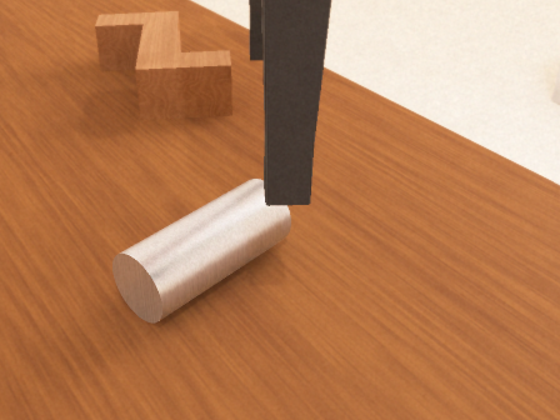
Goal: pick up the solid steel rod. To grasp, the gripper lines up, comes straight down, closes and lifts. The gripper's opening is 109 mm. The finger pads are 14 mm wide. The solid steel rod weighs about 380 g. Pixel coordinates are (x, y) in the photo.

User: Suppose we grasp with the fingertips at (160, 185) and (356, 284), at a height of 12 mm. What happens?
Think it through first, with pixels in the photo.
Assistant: Way in: clear.
The fingers overlap it by 18 mm from their tips.
Width at the pads: 29 mm
Once gripped, the pads press on it head-on.
Weight: about 380 g
Center of mass: (205, 246), 23 mm horizontally from the middle of where it's gripped
The pads can hold that.
Answer: It's held firmly, and lifts cleanly.
